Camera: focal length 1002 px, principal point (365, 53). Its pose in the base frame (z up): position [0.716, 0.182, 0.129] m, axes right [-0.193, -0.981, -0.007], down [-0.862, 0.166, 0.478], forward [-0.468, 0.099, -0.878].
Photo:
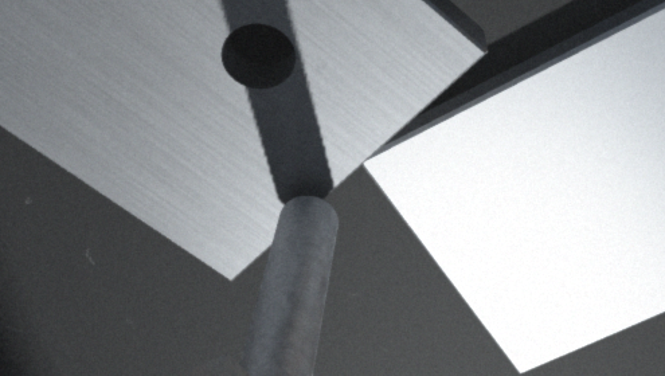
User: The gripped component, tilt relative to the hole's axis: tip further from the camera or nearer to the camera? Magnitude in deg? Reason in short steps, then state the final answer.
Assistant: If it were straight, the gripped component would be seen about 38° from end-on
It's seen about 34° from end-on
Its rear end leans 38 - 34 = 4° nearer to the camera, so its tip points further from the camera
Answer: Further, 4°
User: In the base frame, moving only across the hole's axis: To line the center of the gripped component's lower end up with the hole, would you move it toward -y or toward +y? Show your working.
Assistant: Move to the right ≈ -8.8 mm, along [-0.34, -0.94, 0.00]
Move further from the camera ≈ -21.3 mm, along [-0.94, 0.34, 0.00]
y: -8.8 × -0.94 + -21.3 × 0.34 = 1.0 mm
Answer: +y
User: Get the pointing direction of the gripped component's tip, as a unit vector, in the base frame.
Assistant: [-0.09, -0.05, -0.99]
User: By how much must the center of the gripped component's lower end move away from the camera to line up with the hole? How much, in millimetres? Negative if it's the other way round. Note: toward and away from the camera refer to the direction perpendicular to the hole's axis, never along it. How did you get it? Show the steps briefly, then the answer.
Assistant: Tip at (308, 221), hole at (258, 56)
Gap along the axis ≈ 2.4 mm
Pushed straight in, it lands at (309, 209)
Its miss has a component of 144.0 px further from the camera
Scale that way ≈ 6.78 px/mm
Offset = 144.0 / 6.78 = 21.2 mm
Answer: -21.2
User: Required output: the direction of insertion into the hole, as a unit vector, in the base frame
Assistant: [0.00, 0.00, -1.00]
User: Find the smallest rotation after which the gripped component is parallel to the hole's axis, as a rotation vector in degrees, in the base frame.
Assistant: [3, -5, 0]
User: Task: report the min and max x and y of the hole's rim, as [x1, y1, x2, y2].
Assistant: [221, 23, 295, 88]
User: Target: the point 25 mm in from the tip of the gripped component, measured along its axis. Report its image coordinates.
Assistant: (279, 355)
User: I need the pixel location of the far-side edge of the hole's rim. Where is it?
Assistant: (254, 88)
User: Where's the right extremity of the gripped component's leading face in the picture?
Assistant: (338, 226)
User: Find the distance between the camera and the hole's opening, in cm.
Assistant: 11.9 cm
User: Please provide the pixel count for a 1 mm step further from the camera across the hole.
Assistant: 7.4
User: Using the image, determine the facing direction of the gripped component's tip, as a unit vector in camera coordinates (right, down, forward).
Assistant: [0.07, -0.41, 0.91]
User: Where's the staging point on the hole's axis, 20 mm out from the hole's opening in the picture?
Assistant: (238, 152)
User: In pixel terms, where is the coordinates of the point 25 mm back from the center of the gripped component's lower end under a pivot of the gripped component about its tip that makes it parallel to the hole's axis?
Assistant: (295, 370)
